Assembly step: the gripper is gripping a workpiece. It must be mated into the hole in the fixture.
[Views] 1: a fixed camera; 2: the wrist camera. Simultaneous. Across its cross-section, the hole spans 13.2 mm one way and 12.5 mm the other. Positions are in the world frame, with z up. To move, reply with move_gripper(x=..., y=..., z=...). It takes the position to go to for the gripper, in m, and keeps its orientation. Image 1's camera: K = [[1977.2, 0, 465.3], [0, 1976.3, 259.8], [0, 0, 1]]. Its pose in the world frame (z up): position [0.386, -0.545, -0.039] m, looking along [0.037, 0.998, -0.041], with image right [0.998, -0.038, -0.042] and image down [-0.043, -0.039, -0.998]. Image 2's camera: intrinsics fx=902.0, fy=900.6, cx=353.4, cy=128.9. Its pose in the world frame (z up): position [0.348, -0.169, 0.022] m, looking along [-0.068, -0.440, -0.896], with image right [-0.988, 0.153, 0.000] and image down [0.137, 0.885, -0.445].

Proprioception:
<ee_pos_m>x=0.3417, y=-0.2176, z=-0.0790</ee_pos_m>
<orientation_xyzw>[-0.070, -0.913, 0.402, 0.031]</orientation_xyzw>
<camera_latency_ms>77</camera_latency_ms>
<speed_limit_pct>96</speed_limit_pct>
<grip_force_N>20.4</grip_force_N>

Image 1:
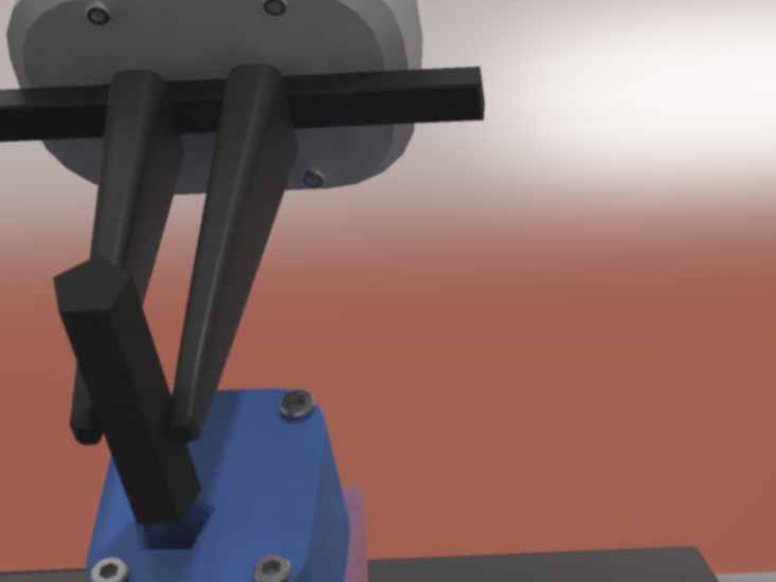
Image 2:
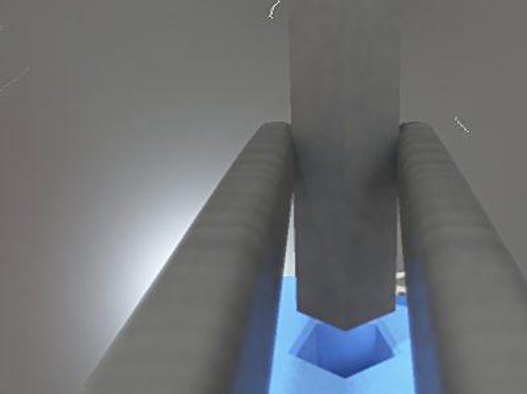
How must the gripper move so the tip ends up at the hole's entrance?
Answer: move_gripper(x=0.3424, y=-0.2136, z=-0.0836)
